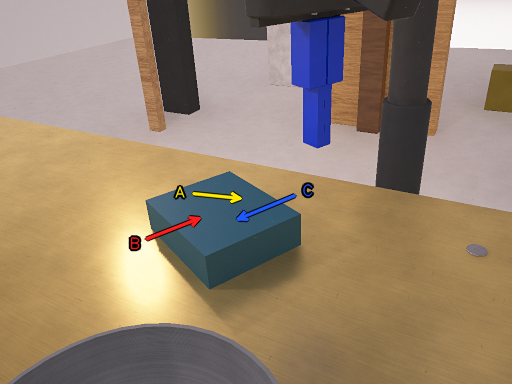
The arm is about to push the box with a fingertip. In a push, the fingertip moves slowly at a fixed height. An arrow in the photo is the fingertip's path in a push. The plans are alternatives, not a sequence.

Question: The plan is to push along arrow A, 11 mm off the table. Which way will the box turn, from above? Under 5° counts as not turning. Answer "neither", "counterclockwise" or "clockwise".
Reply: clockwise

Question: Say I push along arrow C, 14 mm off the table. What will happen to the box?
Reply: It slides along with almost no turn.
